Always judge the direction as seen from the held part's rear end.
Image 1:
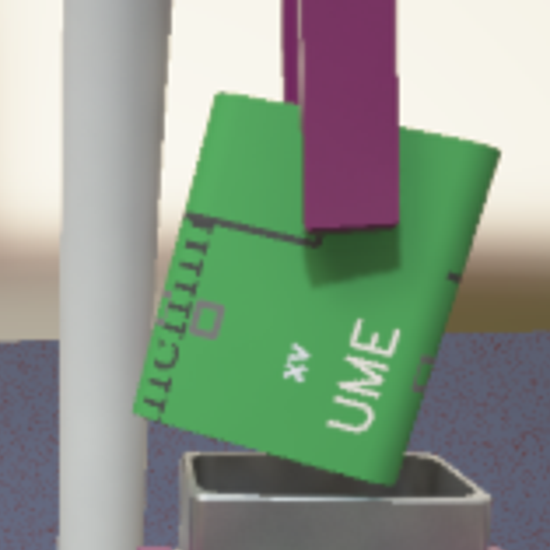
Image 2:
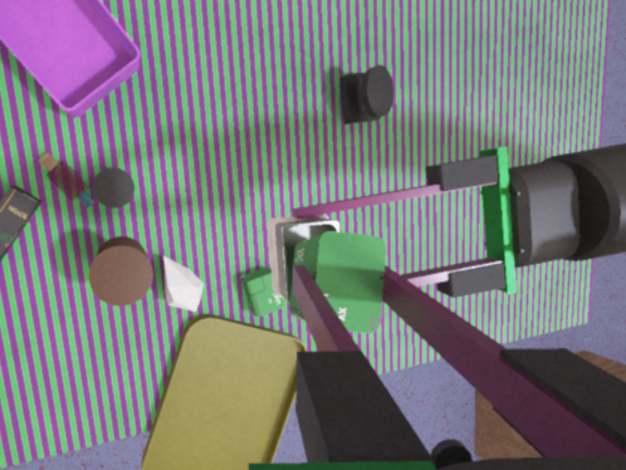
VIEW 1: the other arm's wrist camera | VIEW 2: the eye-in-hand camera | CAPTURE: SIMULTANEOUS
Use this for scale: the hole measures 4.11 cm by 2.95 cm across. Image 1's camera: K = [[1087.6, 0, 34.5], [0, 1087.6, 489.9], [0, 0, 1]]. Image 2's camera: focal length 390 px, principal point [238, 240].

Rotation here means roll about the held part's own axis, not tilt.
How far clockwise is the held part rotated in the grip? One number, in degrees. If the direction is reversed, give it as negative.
7.2
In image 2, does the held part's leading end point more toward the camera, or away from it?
away
